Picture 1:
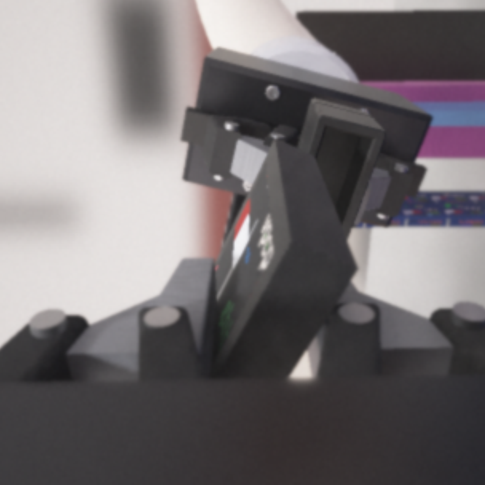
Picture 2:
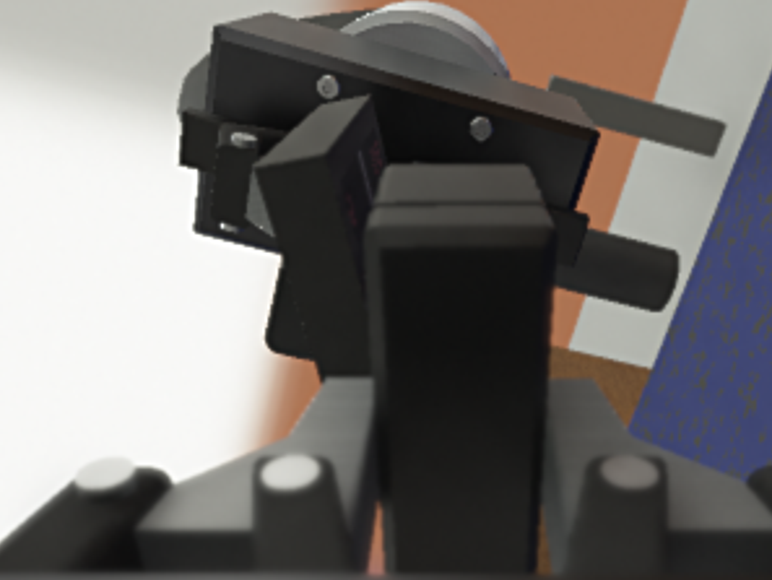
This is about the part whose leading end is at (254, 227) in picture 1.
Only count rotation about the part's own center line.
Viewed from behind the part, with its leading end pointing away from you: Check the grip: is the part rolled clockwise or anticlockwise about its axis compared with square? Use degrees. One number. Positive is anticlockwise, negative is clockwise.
-26

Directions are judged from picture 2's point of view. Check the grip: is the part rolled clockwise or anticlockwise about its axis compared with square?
Anticlockwise

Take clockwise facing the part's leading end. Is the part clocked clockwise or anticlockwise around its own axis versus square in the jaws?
Anticlockwise

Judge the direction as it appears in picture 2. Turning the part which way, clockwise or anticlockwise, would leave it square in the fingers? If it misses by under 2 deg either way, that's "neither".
Clockwise
